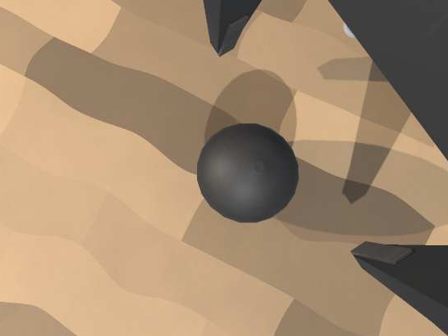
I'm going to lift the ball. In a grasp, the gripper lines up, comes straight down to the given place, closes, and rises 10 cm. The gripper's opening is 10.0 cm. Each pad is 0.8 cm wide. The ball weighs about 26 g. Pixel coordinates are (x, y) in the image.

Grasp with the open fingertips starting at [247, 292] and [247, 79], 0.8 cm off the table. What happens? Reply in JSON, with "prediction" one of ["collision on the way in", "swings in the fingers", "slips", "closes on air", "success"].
{"prediction": "success"}
